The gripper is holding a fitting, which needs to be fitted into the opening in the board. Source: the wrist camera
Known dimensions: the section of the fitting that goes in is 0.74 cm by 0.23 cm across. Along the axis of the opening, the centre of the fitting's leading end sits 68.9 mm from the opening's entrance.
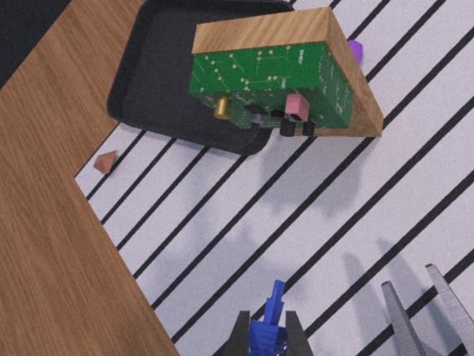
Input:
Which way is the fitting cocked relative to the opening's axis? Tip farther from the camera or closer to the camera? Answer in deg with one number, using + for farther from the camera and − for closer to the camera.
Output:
8
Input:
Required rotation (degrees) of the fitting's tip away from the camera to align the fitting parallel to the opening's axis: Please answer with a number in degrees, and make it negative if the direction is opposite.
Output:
-8
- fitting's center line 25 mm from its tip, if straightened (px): [271, 345]
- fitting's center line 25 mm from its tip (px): [265, 345]
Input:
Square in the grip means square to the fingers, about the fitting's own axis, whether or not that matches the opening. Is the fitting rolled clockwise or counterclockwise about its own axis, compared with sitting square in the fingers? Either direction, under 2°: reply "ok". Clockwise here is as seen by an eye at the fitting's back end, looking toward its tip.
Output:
counterclockwise
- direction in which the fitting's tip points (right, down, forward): [0.23, -0.94, 0.27]
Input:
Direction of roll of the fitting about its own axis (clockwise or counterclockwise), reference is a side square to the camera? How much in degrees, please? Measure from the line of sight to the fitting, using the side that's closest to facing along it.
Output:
counterclockwise, 20°
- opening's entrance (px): [296, 117]
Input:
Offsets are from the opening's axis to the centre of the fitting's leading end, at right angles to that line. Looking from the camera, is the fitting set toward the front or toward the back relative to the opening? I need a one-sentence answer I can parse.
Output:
It is set toward the front.
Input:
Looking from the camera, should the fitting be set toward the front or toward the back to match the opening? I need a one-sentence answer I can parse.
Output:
It should be set toward the back.
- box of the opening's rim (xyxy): [290, 114, 301, 120]
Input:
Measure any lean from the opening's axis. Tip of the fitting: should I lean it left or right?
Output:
Left.
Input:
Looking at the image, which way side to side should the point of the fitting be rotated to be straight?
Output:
Left
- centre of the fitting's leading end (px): [280, 280]
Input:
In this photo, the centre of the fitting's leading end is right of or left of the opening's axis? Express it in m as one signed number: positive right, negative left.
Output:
0.003
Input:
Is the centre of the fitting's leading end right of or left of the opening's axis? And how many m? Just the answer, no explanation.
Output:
right, 0.003 m
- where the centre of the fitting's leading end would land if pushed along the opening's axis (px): [303, 116]
